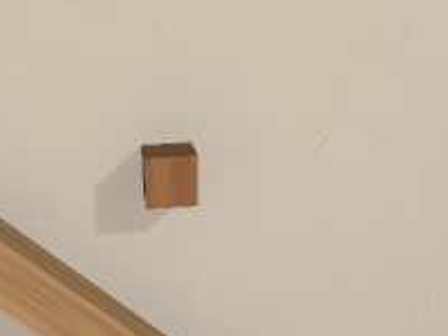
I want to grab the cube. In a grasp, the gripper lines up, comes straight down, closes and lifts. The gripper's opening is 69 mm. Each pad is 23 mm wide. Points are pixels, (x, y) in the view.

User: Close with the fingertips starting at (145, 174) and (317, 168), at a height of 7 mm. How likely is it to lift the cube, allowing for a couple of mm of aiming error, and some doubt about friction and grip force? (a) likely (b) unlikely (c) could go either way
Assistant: c
